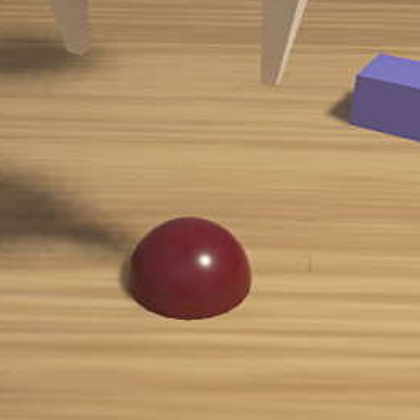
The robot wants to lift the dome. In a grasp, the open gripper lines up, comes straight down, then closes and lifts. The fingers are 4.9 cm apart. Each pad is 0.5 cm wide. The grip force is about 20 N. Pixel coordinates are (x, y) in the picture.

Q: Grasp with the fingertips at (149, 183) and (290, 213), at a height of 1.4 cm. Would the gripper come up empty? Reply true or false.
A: true
